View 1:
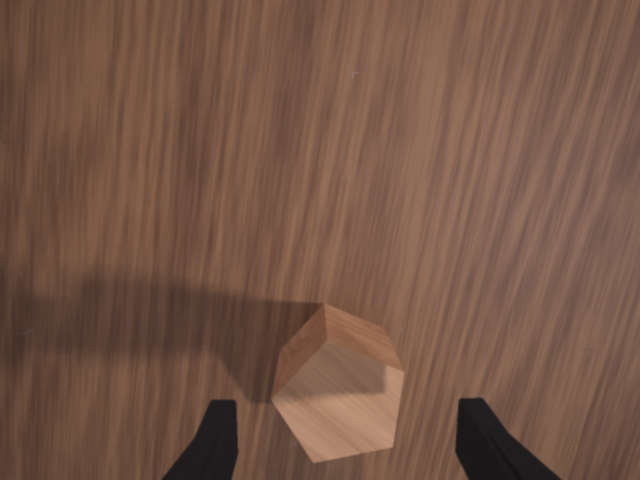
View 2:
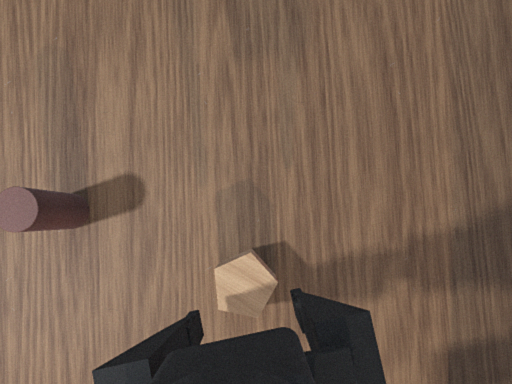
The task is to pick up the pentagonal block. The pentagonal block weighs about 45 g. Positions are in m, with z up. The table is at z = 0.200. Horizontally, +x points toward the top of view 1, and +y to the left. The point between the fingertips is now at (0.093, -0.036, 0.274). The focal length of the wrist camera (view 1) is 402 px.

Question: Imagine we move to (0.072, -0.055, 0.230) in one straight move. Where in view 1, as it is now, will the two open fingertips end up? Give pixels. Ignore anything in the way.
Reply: (305, 405) and (462, 404)

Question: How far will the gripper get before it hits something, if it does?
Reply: About 0.039 m

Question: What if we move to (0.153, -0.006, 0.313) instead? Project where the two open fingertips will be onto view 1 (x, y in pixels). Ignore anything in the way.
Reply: (19, 265) and (389, 264)

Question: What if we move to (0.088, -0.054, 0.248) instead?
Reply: (301, 393) and (481, 392)

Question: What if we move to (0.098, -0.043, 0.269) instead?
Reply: (264, 402) and (474, 400)

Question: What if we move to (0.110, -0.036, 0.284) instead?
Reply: (228, 394) and (473, 392)
